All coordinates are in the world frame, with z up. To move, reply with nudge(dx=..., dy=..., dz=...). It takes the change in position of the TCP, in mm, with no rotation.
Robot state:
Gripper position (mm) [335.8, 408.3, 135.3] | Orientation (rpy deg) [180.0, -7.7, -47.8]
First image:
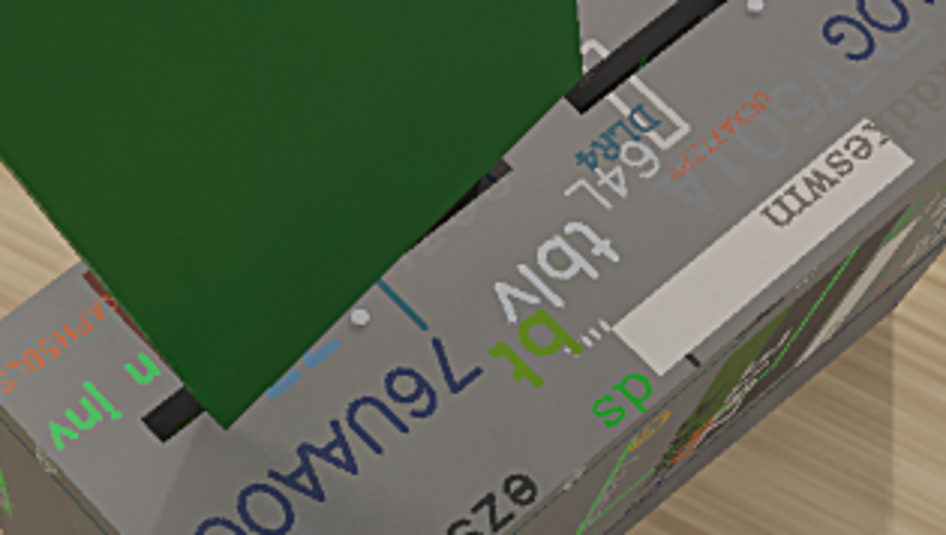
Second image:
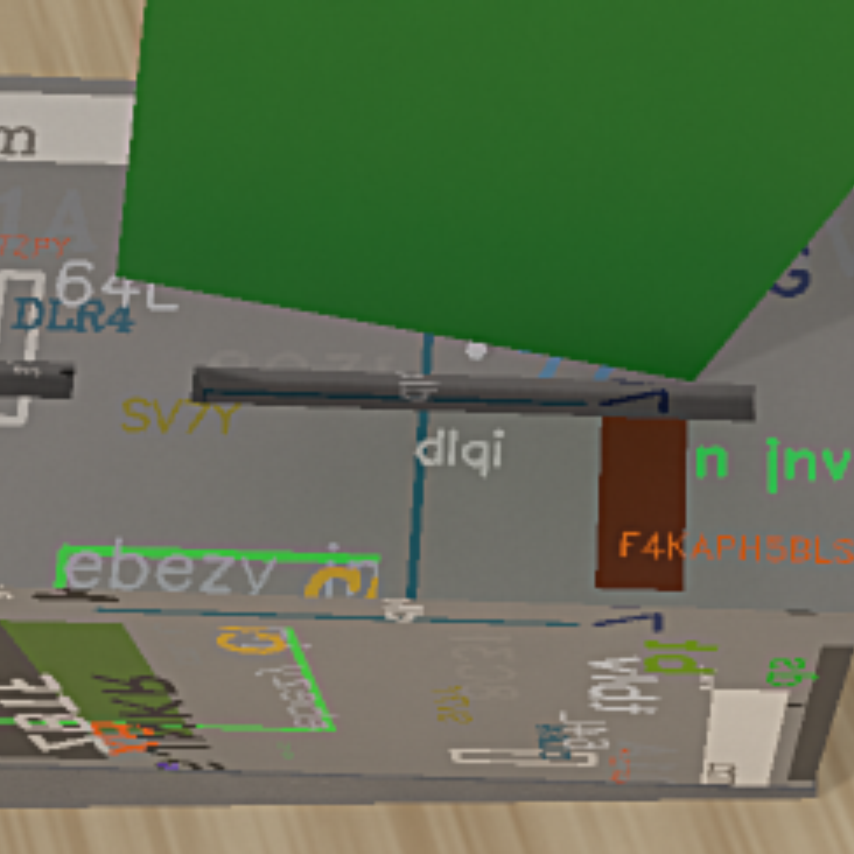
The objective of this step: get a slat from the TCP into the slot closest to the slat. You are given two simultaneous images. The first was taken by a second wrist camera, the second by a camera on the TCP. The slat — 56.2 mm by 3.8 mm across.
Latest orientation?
[180.0, -7.7, -47.8]
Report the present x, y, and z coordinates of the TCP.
[335.8, 408.3, 135.3]
